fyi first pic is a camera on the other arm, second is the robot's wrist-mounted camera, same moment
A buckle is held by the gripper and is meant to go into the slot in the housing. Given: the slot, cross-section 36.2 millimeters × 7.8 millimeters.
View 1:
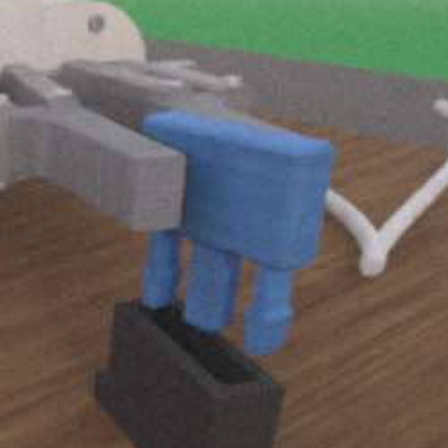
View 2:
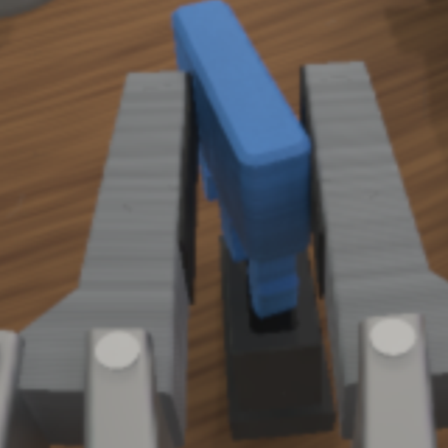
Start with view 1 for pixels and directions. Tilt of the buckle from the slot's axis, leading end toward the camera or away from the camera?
Toward
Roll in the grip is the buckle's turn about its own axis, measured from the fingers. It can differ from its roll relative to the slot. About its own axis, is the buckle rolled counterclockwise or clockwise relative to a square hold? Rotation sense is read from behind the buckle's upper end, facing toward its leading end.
Counterclockwise
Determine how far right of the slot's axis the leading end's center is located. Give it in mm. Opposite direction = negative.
3
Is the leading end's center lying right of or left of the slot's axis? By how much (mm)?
Right, 3 mm
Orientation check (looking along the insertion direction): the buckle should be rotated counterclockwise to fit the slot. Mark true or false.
False
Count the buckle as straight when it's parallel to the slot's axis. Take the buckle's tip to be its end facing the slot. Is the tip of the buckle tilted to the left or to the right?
The tip is tilted to the right.
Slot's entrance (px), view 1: (192, 339)
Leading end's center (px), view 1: (207, 324)
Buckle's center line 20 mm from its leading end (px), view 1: (219, 229)
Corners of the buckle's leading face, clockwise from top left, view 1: (142, 303), (165, 296), (282, 348), (257, 356)
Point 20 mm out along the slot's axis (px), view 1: (206, 247)
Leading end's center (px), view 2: (246, 244)
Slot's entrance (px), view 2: (265, 253)
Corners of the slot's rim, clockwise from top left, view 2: (238, 187), (278, 183), (298, 330), (250, 335)
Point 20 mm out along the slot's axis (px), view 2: (259, 170)
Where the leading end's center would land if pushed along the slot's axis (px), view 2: (247, 255)
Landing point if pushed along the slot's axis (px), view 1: (205, 337)
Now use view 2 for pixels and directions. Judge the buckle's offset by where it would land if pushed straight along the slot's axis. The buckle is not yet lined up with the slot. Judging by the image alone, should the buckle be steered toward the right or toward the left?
Toward the right
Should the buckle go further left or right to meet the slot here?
right
